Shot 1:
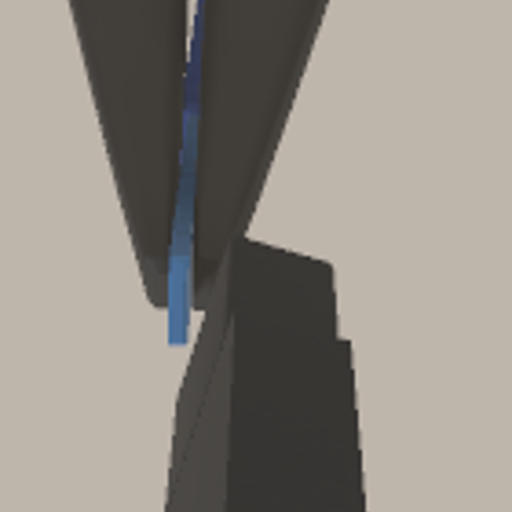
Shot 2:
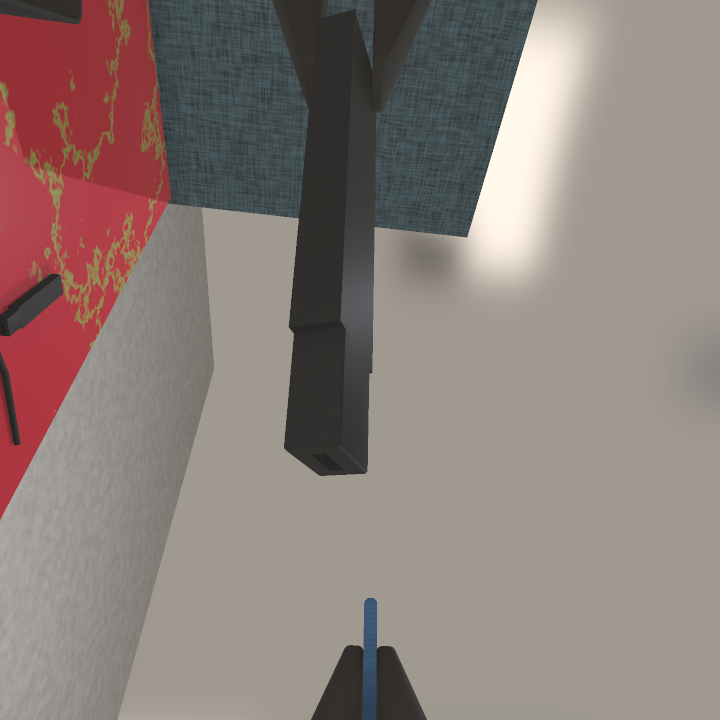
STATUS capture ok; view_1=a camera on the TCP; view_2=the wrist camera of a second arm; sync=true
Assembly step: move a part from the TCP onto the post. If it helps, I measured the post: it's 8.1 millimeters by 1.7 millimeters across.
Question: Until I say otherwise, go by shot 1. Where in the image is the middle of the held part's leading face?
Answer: x=254, y=334
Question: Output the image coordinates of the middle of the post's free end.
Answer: x=178, y=302
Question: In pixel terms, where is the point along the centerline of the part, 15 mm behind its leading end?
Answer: x=252, y=423
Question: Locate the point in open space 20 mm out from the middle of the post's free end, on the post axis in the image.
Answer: x=166, y=407
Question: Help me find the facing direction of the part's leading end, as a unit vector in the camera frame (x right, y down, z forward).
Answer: [-0.01, -0.26, 0.96]
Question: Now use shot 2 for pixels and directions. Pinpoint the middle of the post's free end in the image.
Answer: x=370, y=599
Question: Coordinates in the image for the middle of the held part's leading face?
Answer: x=328, y=462
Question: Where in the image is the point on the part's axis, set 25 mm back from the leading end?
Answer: x=335, y=314
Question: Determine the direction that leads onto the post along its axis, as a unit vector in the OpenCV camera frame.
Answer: [-0.02, 0.89, -0.45]
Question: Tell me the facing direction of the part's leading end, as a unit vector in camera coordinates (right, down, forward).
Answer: [-0.02, 0.89, -0.45]
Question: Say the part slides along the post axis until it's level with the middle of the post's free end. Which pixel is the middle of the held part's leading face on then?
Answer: x=321, y=596
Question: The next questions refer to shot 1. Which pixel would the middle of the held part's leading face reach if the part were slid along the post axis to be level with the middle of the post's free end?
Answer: x=256, y=247
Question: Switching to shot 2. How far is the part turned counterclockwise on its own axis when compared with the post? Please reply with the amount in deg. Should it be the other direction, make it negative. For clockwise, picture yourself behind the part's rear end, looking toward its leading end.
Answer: -16
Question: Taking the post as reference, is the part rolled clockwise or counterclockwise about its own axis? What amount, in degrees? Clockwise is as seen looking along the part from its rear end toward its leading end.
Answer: 16 degrees clockwise
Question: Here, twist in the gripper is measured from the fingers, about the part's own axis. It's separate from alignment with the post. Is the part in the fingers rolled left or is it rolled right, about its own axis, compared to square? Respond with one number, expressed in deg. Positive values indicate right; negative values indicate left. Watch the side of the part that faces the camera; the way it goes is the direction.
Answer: -16
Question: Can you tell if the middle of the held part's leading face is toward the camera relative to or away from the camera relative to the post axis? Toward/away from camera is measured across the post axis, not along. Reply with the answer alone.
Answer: Toward
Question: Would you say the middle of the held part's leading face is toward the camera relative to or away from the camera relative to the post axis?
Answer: Toward
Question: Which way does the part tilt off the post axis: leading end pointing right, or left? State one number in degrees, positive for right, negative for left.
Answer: 0
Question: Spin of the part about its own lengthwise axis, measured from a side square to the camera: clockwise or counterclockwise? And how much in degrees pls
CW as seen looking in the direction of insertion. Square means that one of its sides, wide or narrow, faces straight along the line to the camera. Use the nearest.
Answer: 20 degrees clockwise
